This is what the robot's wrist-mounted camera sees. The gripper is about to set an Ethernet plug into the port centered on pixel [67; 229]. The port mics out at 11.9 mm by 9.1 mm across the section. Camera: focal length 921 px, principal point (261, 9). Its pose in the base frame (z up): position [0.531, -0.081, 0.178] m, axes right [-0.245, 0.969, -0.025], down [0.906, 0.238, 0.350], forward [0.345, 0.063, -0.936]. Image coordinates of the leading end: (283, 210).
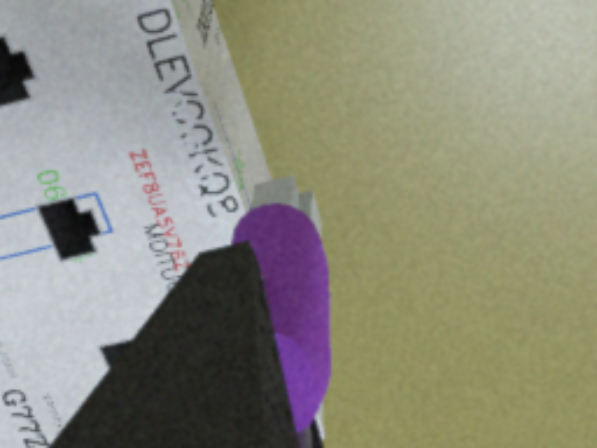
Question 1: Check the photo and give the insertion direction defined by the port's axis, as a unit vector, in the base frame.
[0.00, 0.00, -1.00]
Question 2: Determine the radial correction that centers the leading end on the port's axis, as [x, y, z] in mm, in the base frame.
[21.6, -35.3, 0.0]
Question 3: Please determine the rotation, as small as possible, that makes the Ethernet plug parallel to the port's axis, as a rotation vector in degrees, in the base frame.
[-4, 6, 0]
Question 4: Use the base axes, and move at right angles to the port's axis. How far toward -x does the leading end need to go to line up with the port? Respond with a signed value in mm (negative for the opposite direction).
-21.6
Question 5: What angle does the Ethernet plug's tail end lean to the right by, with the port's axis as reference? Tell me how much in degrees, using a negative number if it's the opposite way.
-3.4
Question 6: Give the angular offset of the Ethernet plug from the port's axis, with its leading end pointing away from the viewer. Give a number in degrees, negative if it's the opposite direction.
6.2
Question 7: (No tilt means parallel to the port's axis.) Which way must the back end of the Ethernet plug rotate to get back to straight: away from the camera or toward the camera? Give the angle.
Away from the camera, 6.2°
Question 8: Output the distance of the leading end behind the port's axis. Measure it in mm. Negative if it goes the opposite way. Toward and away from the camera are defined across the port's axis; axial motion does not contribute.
-20.3
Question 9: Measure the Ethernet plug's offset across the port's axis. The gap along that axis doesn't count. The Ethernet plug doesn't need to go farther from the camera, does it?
Yes, it does.
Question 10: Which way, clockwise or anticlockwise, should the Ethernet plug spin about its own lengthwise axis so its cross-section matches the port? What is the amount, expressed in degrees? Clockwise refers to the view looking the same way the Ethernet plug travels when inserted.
anticlockwise, 0.2 degrees
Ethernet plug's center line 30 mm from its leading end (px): (275, 311)
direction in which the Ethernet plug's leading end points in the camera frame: [0.06, -0.24, 0.97]
